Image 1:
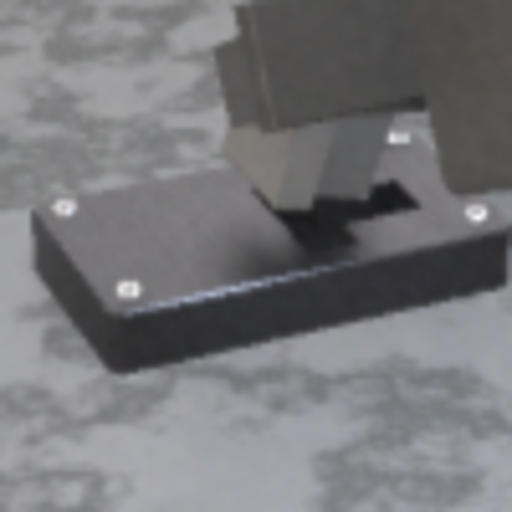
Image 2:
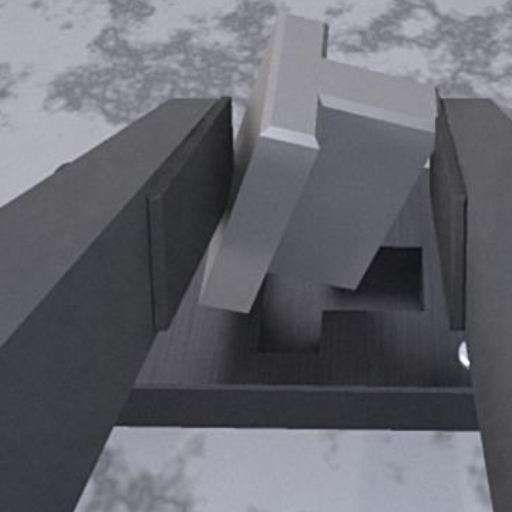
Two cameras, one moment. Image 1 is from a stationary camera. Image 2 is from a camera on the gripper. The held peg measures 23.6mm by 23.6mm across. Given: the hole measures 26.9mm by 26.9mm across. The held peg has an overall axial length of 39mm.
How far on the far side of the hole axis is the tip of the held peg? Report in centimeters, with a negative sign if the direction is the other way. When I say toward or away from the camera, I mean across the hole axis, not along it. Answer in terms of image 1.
-0.4

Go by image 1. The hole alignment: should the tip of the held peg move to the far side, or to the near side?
far side

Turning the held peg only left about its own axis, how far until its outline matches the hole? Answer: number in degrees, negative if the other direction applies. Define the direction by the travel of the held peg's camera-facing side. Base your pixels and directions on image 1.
0

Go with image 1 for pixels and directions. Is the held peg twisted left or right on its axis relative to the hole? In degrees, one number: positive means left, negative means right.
0

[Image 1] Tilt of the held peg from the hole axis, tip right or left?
left

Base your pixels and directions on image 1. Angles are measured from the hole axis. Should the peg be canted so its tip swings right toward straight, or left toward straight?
Right

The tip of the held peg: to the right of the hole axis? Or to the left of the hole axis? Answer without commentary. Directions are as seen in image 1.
left

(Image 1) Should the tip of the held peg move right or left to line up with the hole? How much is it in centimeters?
0.8 cm right

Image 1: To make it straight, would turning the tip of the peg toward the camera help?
No

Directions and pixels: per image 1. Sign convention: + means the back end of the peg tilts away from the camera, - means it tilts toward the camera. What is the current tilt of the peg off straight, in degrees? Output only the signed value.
+9
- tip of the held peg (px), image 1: (300, 187)
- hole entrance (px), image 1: (344, 207)
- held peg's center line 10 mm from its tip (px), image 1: (316, 138)
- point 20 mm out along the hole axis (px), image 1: (346, 111)
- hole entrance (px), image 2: (341, 276)
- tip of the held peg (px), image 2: (283, 255)
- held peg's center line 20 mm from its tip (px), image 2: (318, 176)
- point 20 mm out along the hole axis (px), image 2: (339, 199)
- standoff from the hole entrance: 0.6 cm
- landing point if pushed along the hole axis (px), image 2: (285, 277)
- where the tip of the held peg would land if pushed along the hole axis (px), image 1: (300, 217)
